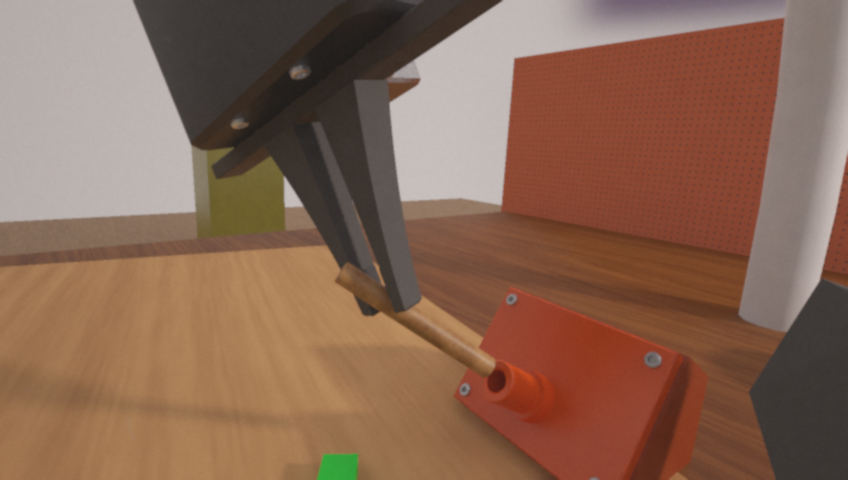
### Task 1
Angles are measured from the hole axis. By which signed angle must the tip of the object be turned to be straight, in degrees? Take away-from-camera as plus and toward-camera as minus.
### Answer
+23.3°

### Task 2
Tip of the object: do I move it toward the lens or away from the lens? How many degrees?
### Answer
Away from the lens, 23.3°

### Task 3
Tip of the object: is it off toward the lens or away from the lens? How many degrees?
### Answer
Toward the lens, 23.3°

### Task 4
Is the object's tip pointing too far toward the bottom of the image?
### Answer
Yes

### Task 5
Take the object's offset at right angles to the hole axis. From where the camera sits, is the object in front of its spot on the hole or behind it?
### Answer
behind

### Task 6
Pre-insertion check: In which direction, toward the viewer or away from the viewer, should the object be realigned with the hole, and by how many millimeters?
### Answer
Toward the viewer, 0.9 mm

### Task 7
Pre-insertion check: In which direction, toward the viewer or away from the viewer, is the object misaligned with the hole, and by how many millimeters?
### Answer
Away from the viewer, 0.9 mm

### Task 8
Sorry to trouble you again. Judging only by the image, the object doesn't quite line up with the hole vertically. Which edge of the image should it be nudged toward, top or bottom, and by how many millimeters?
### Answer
Bottom, 2.9 mm

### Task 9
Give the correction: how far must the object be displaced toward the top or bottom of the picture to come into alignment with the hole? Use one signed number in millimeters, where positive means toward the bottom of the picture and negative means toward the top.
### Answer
+2.9 mm
